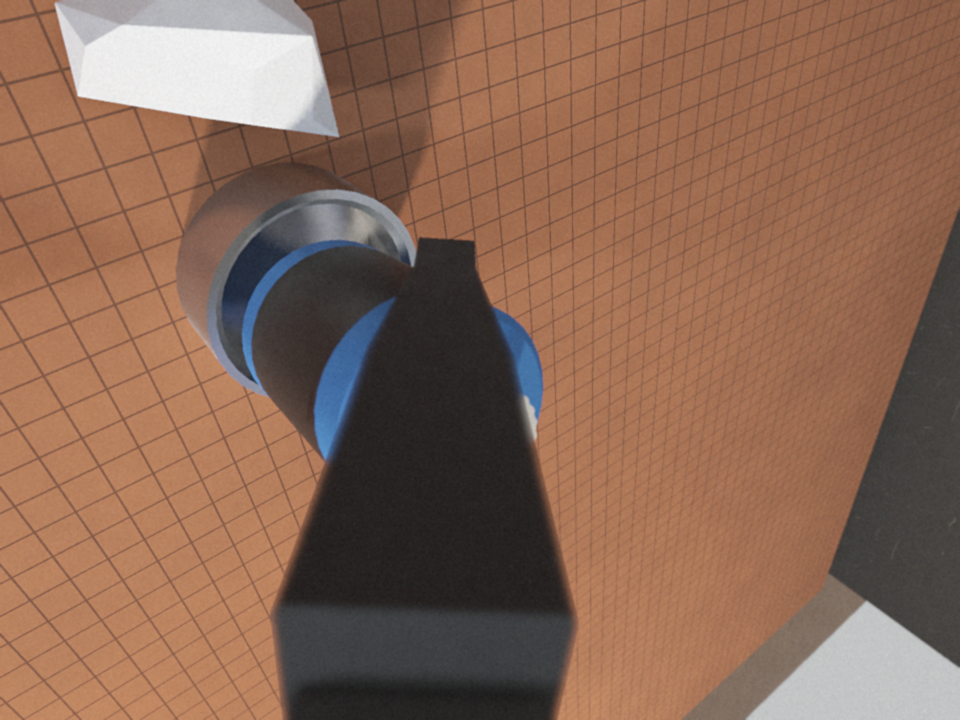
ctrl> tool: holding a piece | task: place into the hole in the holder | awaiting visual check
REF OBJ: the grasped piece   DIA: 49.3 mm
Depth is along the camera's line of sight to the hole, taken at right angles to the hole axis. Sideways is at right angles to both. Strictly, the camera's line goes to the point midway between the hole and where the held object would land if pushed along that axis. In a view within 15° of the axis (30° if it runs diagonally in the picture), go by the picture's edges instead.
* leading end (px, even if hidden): [330, 327]
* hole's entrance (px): [322, 301]
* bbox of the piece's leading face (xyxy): [248, 246, 404, 403]
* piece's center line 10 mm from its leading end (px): [345, 338]
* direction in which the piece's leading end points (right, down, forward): [-0.54, -0.33, 0.77]
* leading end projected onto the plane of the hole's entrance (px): [323, 320]
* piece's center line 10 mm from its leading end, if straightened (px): [347, 343]
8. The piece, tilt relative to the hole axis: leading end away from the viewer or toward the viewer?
away
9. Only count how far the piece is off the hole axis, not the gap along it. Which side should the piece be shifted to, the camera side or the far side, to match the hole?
The camera side, 5.0 mm.
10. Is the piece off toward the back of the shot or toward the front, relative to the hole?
Toward the back
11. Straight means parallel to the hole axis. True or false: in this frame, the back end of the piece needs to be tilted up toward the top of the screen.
False
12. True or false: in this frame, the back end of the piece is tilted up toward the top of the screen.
True
